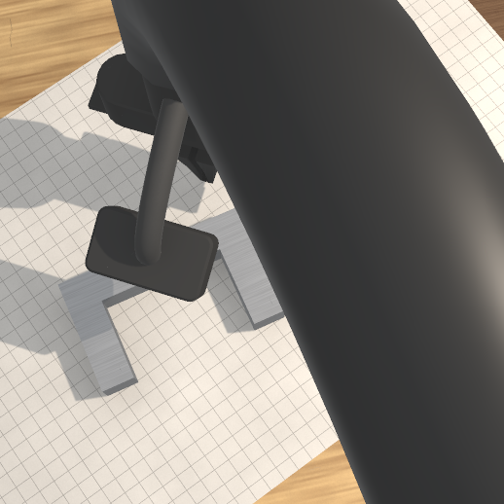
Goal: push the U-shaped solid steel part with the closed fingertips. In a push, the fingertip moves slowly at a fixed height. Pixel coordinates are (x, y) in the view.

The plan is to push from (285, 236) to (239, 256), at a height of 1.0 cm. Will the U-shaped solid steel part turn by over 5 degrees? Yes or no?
No
